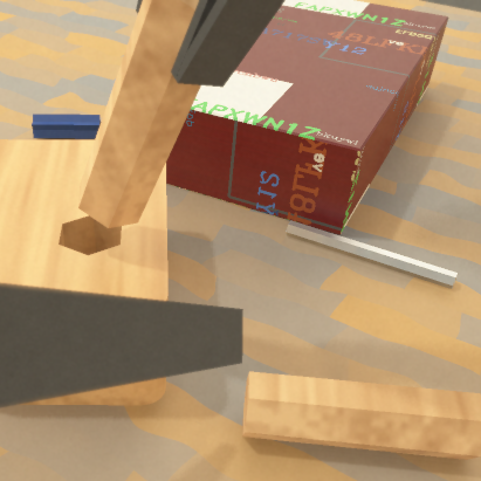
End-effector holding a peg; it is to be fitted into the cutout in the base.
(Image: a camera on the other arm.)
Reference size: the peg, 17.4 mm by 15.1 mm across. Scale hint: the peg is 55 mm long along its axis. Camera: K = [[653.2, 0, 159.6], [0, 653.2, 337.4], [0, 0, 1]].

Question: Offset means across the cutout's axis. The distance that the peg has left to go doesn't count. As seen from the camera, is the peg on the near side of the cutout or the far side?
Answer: near
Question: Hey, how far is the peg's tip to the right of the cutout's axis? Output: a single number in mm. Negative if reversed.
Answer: 5.1
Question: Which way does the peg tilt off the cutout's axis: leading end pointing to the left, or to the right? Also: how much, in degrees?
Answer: left, 19°
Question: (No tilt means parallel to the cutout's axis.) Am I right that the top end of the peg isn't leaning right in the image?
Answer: No
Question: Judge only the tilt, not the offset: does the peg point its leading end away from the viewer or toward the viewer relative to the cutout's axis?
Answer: away
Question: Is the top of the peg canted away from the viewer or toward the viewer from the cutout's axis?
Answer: toward
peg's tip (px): (108, 203)
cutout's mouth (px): (90, 234)
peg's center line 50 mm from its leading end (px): (184, 14)
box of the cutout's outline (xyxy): [58, 215, 121, 254]
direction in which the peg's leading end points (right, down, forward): [-0.34, 0.56, 0.75]
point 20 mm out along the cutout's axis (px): (85, 165)
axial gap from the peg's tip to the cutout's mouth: 11.2 mm
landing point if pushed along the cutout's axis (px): (110, 240)
